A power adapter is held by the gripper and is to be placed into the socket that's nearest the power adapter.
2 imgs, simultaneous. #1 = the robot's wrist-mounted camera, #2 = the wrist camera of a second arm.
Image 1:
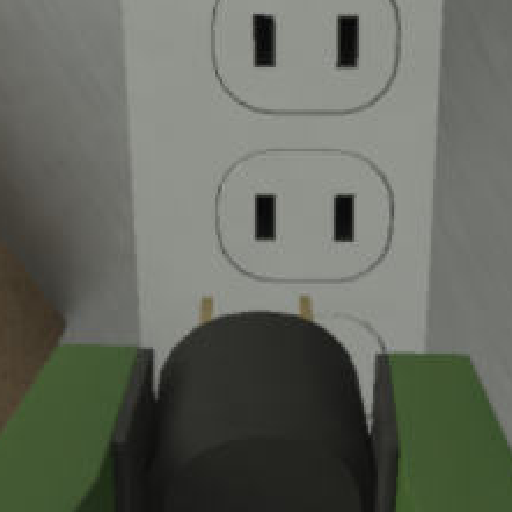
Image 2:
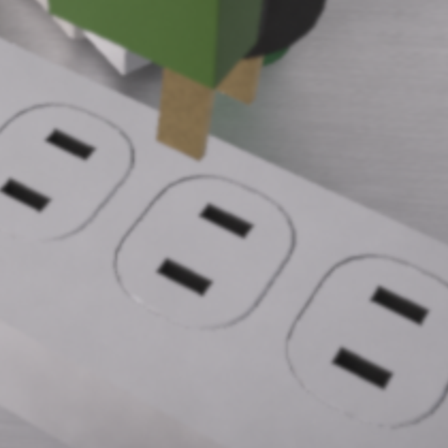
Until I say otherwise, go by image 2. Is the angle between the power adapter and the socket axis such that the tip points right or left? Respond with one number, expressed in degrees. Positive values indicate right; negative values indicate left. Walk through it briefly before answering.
Tip at (206, 121)
10 mm back along its center line: (215, 61)
If it were straight, that would be at (212, 64)
The difference has a component of 2.3 px right
At about 8.32 px/mm, that's 2.3 / 8.32 = 0.3 mm
Its back end leans asin(0.3 / 10) = 2° that way, so its tip points left
So: -2

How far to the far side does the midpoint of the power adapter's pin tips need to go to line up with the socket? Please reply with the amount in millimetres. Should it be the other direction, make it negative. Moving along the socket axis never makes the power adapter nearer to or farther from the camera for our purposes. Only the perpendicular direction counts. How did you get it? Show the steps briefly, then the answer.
Image 2: tip at (206, 121), socket at (205, 248)
Image 1: tip at (255, 316), socket at (304, 218)
Let g be the gap along the axis, d the offset away from image 2's camera, and s the offset to the right in image 2
s ≈ -2.0 mm
In image 2 it looks 15.9 mm out along the axis: 0.61 g + 0.79 d + 0.01 s = 15.9
In image 1 it looks -6.2 mm across the axis (right is positive): 0.9 d + 0.43 s = -6.2
Solving: g = 33.8 mm, d = -5.9 mm
So: +5.9

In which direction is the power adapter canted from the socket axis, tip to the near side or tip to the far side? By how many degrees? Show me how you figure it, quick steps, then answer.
Tip at (206, 121)
10 mm back along its center line: (215, 61)
If it were straight, that would be at (212, 64)
The difference has a component of 3.6 px to the far side
At about 5.76 px/mm, that's 3.6 / 5.76 = 0.6 mm
Its back end leans asin(0.6 / 10) = 3° that way, so its tip points to the near side
So: 3° to the near side

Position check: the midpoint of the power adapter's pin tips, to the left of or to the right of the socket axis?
Left
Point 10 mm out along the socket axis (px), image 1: (304, 242)
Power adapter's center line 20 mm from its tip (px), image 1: (258, 396)
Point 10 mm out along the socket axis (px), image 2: (211, 206)
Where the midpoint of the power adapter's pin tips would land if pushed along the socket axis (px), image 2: (188, 277)
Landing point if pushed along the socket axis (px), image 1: (266, 221)
